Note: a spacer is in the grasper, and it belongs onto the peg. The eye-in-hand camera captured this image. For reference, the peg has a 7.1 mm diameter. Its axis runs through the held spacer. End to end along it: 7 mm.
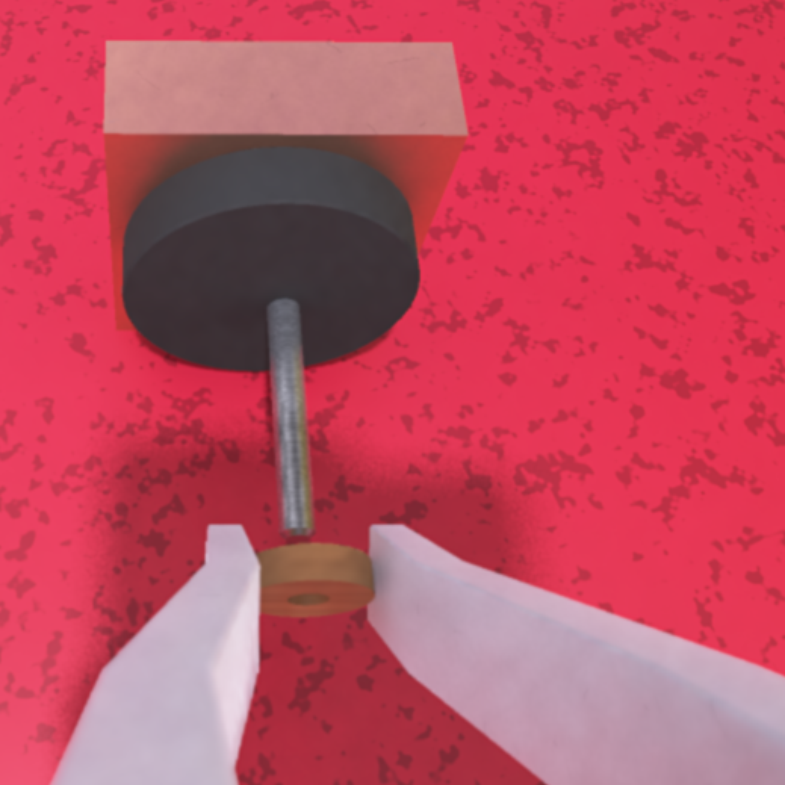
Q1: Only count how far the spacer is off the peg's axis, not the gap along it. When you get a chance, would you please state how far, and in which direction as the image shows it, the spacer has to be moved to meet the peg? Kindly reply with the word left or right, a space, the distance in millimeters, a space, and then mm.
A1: left 1 mm

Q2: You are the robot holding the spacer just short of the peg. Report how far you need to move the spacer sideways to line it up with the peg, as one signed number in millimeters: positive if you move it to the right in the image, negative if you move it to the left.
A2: -1 mm

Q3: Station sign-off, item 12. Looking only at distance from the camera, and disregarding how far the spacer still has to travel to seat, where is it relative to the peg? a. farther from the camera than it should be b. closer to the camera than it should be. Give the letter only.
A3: b

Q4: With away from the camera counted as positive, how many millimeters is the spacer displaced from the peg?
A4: -9 mm
